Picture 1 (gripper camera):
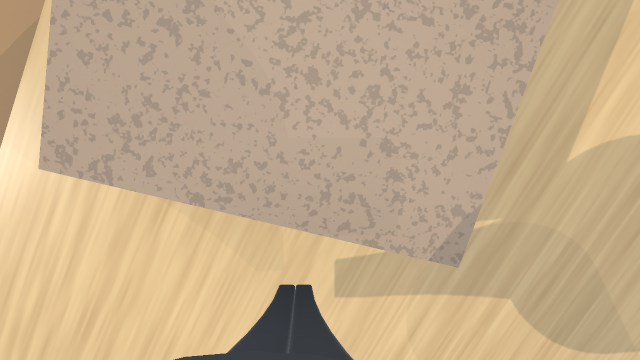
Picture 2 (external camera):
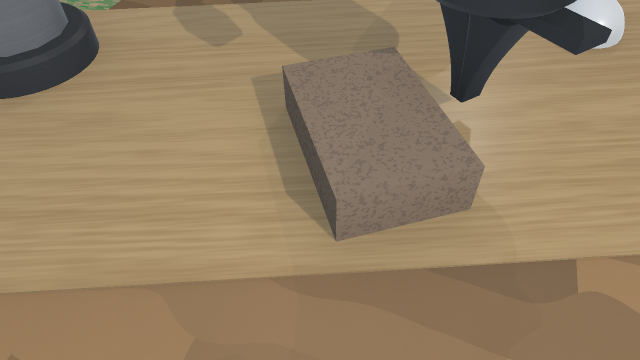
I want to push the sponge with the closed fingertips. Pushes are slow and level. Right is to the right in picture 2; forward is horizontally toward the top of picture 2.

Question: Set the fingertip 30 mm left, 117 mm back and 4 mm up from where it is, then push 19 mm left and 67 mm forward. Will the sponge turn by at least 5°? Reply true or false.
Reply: false
